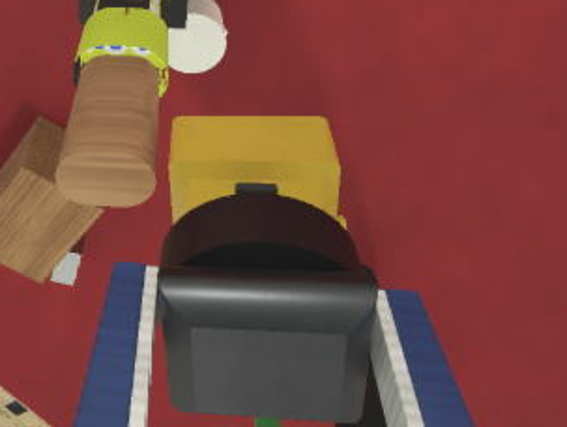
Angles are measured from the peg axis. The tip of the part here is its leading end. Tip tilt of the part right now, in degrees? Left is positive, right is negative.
-3°
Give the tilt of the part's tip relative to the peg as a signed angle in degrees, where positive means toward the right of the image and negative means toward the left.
+3°
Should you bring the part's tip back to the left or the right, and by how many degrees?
The left, 3°
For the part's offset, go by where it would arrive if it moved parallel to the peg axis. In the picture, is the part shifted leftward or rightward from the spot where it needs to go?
It's shifted rightward.
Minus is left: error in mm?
35.1 mm
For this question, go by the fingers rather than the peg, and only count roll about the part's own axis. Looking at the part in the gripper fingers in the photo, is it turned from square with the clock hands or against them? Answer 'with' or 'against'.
against
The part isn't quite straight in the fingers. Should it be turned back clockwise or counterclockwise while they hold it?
It should be turned back clockwise, 5 degrees.
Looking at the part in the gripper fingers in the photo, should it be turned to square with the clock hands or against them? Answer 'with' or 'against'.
with
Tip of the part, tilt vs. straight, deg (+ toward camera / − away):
3°
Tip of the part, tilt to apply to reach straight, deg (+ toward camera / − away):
-3°
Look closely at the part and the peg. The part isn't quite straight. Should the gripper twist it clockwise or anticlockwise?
clockwise
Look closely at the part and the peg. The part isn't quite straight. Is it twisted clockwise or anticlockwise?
anticlockwise
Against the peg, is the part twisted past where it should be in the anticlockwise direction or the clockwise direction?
anticlockwise
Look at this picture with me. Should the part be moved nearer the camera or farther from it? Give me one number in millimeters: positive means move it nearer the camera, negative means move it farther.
-7.7 mm
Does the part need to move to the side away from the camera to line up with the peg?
Yes
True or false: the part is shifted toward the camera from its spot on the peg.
True
